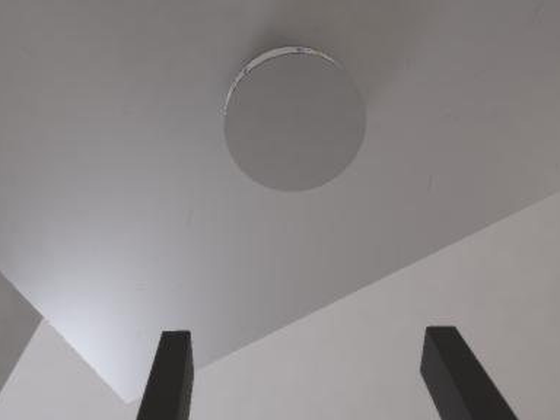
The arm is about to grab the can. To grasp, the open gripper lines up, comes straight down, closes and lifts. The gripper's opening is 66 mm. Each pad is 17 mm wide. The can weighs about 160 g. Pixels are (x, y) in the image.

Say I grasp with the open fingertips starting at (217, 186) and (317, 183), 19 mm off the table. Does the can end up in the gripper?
No
